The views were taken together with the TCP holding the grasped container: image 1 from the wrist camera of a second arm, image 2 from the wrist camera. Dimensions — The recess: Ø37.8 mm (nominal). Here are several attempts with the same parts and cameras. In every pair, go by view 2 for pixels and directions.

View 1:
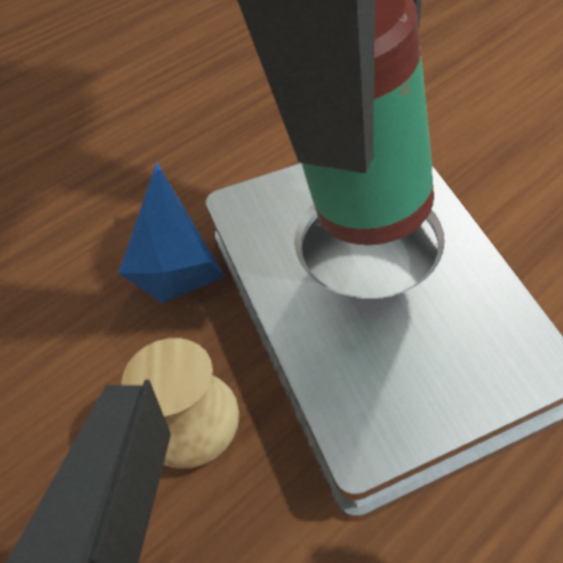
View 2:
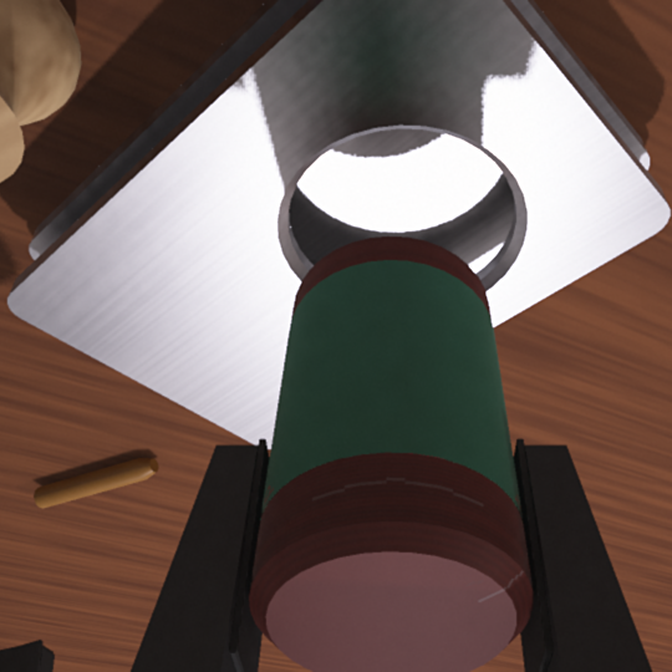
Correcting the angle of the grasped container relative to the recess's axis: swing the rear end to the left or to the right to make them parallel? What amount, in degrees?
1 degree right
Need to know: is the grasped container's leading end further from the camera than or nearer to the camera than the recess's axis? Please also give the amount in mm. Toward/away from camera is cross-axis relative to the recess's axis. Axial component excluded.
2.3 mm further
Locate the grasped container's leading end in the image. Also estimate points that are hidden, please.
(391, 311)
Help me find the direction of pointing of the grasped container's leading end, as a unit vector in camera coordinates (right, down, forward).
[0.00, -0.65, 0.76]

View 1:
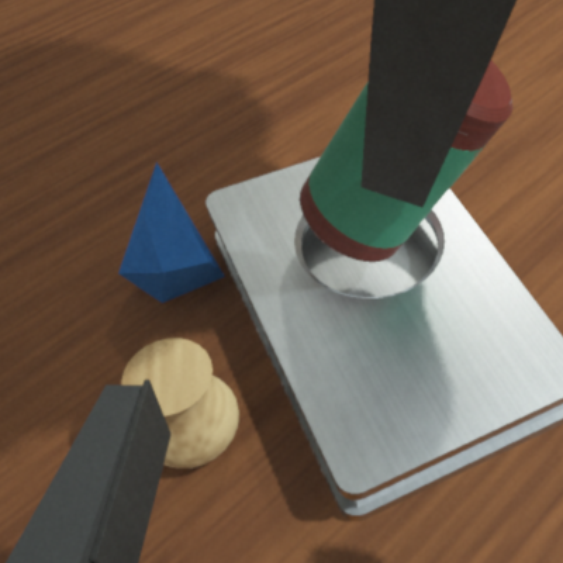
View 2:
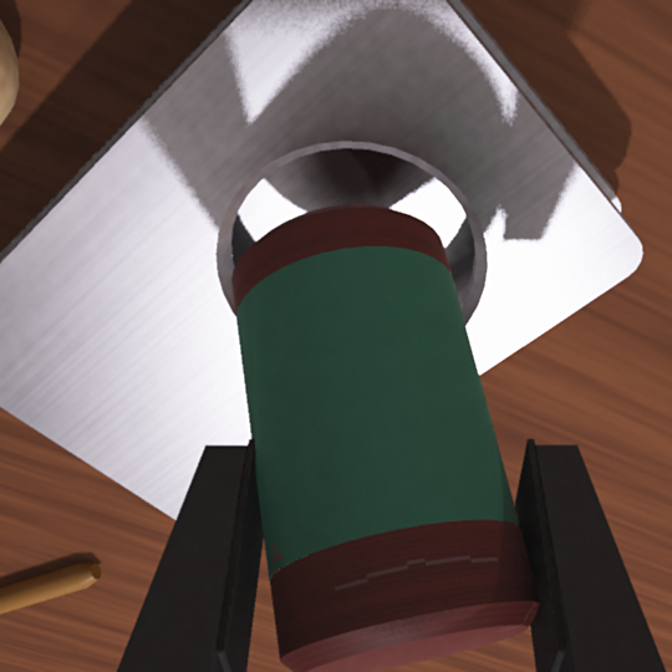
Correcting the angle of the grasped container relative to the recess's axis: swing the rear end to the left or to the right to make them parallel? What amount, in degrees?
14 degrees left
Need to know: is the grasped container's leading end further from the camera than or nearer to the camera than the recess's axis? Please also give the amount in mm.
5.3 mm nearer
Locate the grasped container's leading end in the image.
(337, 261)
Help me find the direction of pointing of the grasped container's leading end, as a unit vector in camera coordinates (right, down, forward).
[-0.19, -0.88, 0.44]

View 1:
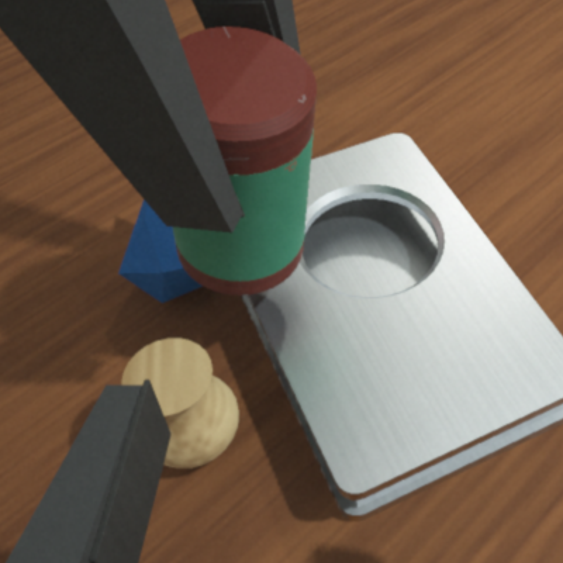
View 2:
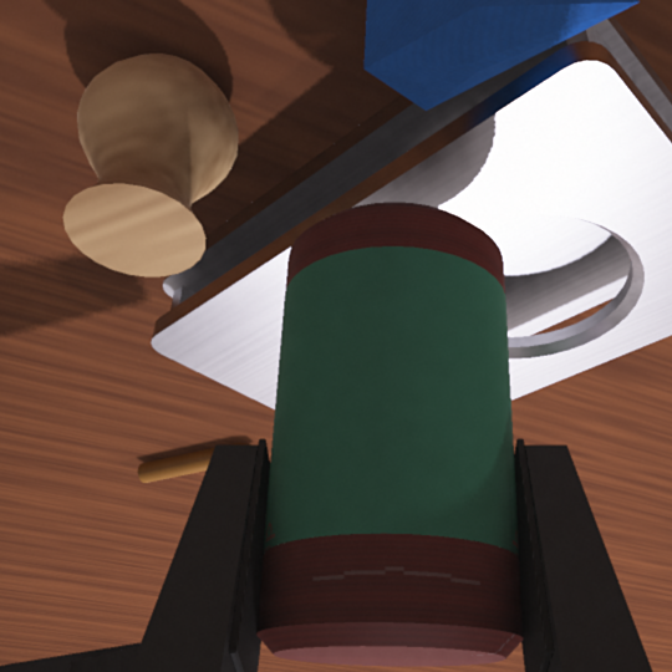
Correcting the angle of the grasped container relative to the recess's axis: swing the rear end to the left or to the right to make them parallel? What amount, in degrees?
2 degrees right
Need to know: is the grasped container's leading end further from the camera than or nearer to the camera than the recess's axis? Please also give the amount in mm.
28.6 mm nearer
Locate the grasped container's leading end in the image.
(395, 256)
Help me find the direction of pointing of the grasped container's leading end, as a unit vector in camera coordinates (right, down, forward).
[0.02, -0.90, 0.44]

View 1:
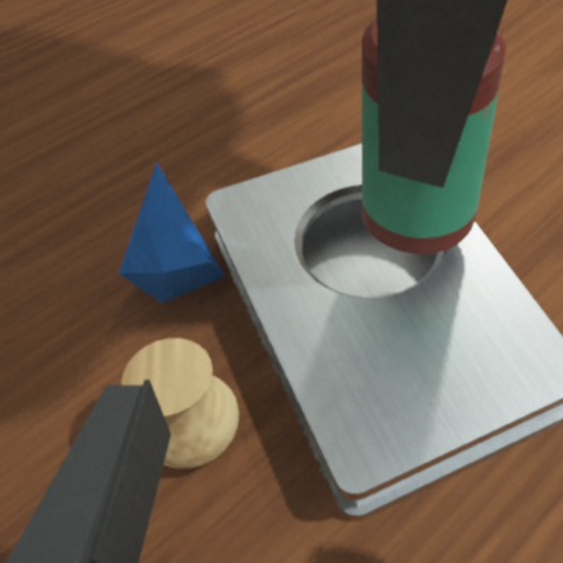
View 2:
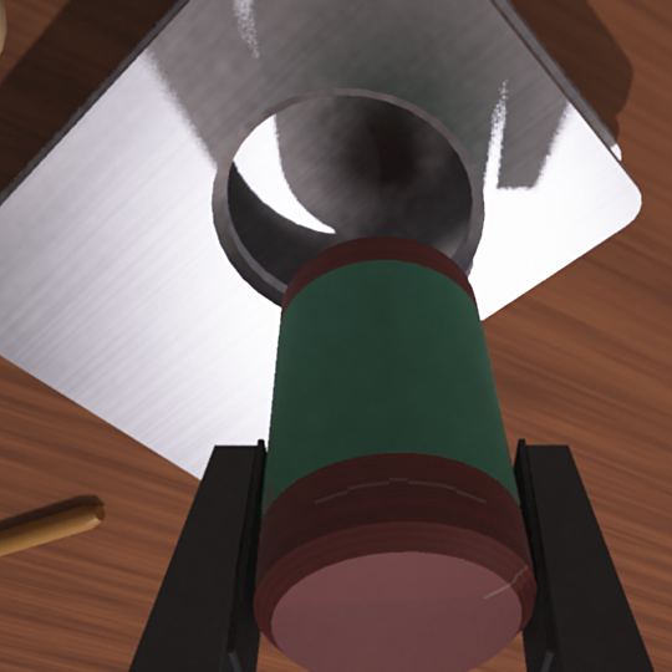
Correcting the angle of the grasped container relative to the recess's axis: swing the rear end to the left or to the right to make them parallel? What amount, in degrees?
3 degrees left
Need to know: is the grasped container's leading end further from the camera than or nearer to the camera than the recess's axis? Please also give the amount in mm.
11.8 mm further
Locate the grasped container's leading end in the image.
(379, 311)
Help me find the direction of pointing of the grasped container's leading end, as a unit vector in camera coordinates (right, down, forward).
[-0.05, -0.65, 0.76]

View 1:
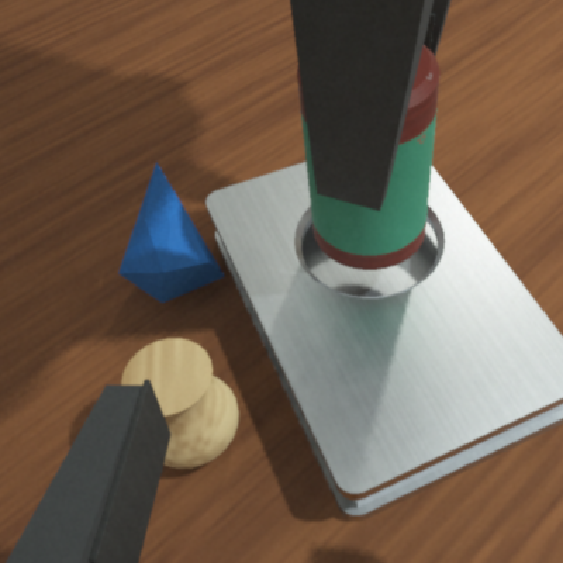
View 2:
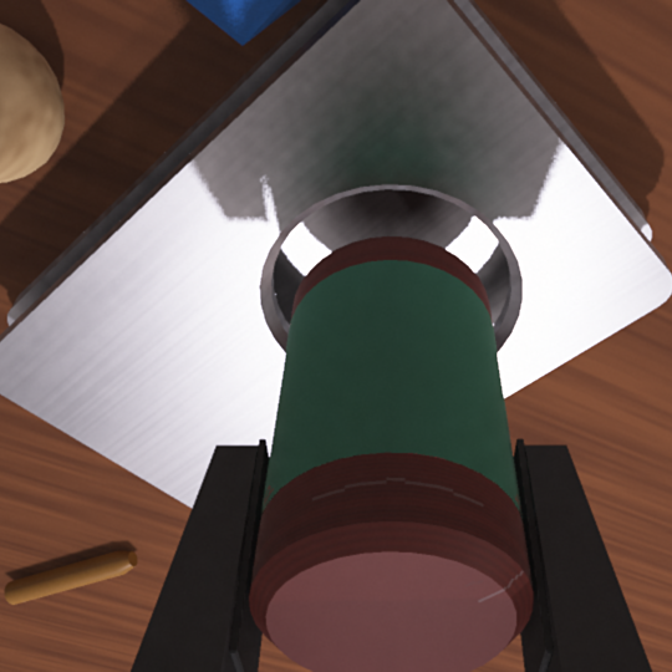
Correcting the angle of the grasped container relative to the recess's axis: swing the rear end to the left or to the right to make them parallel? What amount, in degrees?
0 degrees
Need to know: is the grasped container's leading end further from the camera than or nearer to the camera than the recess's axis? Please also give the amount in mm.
0.0 mm
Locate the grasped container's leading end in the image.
(391, 311)
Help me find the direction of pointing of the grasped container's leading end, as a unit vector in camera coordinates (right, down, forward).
[0.00, -0.65, 0.76]
